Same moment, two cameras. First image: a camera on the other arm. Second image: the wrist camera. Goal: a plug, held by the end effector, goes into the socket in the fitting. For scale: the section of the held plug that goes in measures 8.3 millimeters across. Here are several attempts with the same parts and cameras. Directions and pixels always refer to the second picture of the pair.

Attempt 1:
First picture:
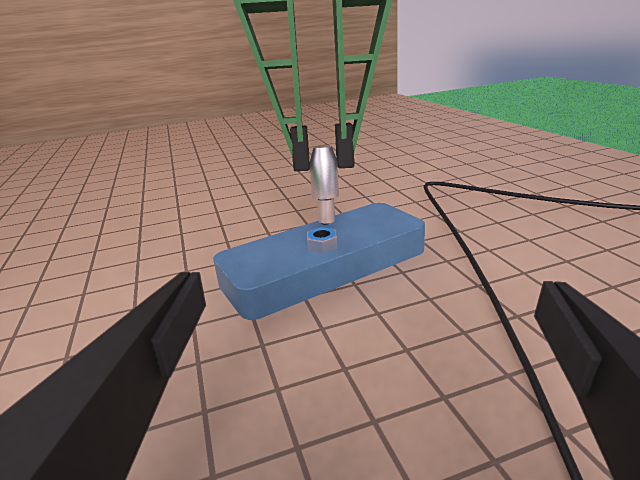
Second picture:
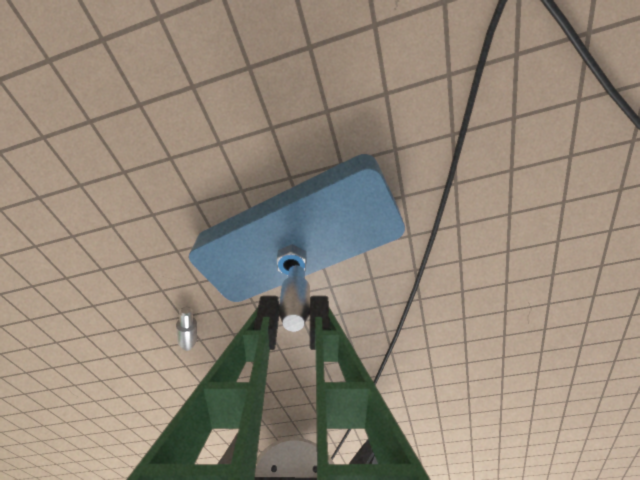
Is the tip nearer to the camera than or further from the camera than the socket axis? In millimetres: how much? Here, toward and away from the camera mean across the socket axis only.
Nearer, 1 mm

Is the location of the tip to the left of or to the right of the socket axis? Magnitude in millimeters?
Right, 3 mm

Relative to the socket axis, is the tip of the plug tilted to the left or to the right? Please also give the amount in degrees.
Left, 0.2°
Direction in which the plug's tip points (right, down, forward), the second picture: [0.00, -0.46, 0.89]

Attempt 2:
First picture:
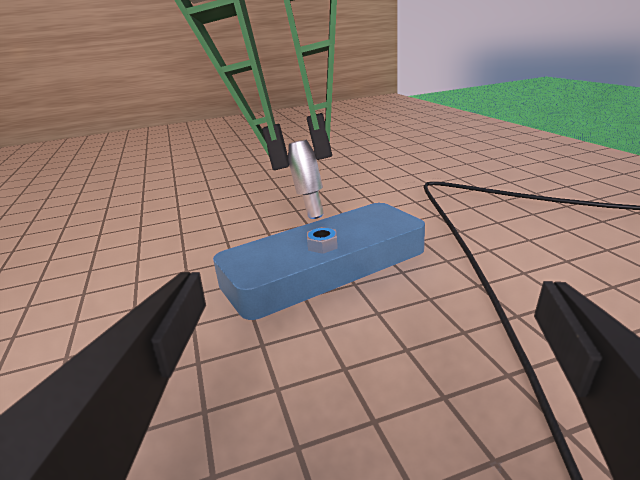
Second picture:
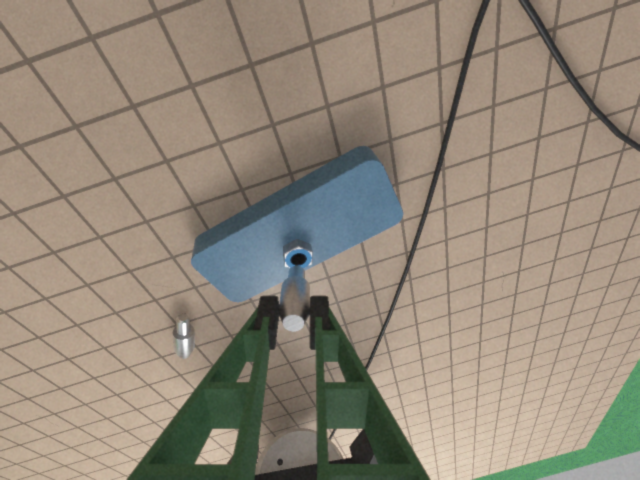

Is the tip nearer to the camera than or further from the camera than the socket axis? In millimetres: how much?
Nearer, 1 mm

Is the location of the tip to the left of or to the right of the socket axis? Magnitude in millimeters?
Left, 2 mm

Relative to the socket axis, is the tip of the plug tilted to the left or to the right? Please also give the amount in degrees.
Right, 7.5°
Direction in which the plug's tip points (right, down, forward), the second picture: [0.00, -0.46, 0.89]
